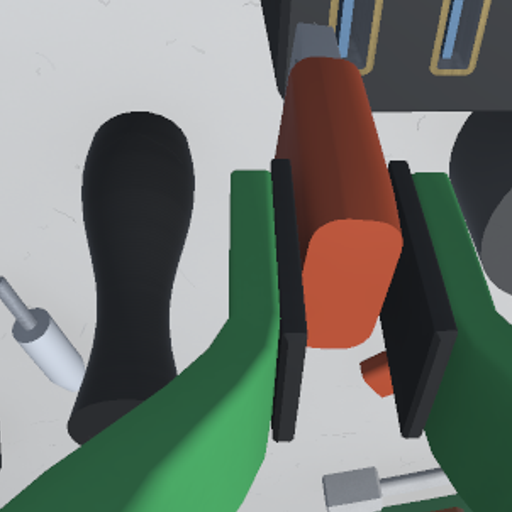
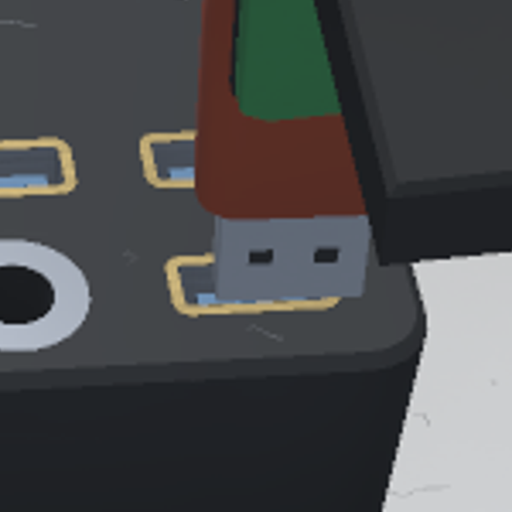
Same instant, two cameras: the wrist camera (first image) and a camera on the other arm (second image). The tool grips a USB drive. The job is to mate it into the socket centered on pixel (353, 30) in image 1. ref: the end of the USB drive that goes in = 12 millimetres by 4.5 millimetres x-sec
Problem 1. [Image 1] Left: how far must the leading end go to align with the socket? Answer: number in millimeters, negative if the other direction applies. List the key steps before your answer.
Leading end at [307, 67], socket at [353, 30]
Gap along the axis ≈ 7.8 mm
Pushed straight in, it lands at [299, 34]
Its miss has a component of 52.9 px left
Scale that way ≈ 7.5 px/mm
Offset = 52.9 / 7.5 = 7.1 mm
So: -7.1
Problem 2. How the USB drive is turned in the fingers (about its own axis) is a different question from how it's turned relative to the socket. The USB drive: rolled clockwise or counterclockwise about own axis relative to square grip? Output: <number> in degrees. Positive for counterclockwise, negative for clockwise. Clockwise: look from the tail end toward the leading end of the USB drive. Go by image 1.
-5
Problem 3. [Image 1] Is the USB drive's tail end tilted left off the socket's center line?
Yes
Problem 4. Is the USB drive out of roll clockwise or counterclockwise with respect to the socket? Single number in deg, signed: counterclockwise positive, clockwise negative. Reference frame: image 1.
-5
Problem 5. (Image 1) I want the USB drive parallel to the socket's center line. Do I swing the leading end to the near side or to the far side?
Near side
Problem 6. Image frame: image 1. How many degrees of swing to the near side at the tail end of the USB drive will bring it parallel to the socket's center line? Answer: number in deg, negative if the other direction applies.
-6
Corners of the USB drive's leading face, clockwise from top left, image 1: [296, 21], [333, 25], [317, 109], [282, 106]
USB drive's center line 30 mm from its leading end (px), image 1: [333, 225]
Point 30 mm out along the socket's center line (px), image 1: [408, 181]
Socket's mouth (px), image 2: [252, 282]
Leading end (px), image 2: [287, 279]
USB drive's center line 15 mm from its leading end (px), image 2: [298, 157]
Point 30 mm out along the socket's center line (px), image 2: [300, 15]
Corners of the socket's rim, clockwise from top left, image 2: [176, 265], [318, 258], [328, 299], [185, 307]
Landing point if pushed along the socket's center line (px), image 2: [274, 344]
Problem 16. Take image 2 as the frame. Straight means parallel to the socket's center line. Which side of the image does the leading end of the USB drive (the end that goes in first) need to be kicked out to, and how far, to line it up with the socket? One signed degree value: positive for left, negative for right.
4°
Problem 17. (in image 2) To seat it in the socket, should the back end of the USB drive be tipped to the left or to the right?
right
